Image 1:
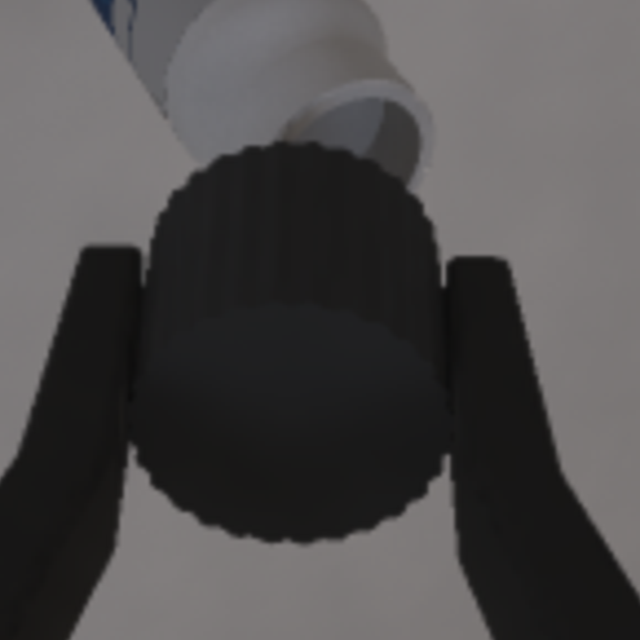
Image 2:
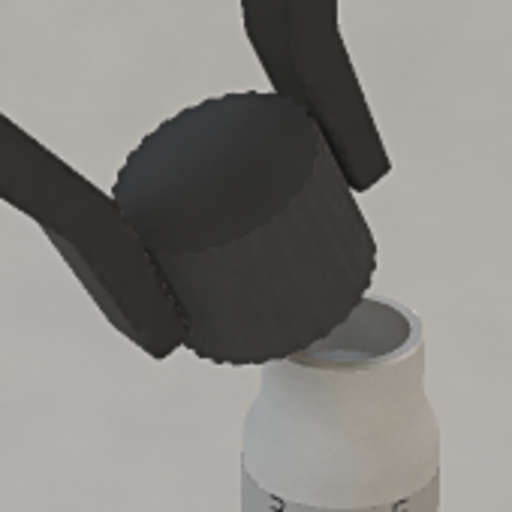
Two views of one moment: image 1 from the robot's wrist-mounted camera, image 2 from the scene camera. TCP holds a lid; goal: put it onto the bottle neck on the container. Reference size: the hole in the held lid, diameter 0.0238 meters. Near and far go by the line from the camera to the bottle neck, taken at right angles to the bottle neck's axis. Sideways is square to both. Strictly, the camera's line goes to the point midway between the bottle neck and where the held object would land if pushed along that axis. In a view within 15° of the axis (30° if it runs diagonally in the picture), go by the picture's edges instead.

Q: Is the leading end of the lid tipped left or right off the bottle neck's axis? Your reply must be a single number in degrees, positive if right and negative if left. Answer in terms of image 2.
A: 21
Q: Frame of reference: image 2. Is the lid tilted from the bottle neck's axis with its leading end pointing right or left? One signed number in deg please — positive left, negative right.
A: -21
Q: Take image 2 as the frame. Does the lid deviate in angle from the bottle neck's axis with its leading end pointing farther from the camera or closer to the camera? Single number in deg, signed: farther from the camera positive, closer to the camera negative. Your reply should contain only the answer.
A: 16
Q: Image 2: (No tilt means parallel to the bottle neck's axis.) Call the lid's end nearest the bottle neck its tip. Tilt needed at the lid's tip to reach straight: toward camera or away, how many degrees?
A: Toward, 16°
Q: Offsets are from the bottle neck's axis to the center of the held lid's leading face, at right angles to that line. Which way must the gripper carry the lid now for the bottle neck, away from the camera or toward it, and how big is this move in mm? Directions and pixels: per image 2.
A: Away from the camera, 6.5 mm.
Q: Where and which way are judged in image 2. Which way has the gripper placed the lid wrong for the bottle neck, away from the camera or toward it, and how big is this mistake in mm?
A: Toward the camera, 6.5 mm.
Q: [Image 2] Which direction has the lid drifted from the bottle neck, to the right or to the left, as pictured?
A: It has drifted to the left.
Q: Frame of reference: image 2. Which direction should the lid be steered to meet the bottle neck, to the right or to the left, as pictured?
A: It should be steered to the right.
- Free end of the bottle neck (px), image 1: (348, 169)
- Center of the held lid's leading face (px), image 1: (294, 257)
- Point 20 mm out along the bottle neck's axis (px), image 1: (439, 287)
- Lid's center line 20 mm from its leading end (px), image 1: (290, 412)
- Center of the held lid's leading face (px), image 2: (274, 283)
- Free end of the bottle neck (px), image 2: (343, 328)
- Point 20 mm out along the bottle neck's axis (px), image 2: (346, 197)
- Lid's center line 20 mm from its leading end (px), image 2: (219, 181)
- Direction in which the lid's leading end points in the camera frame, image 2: [0.36, 0.68, 0.64]
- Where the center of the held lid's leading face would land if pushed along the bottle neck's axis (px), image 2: (273, 350)
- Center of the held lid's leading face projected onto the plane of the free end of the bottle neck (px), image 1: (253, 196)
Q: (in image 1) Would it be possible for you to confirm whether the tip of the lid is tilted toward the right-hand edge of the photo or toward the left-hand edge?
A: It is tilted toward the right-hand edge.
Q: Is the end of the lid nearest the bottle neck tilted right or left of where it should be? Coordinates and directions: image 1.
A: right
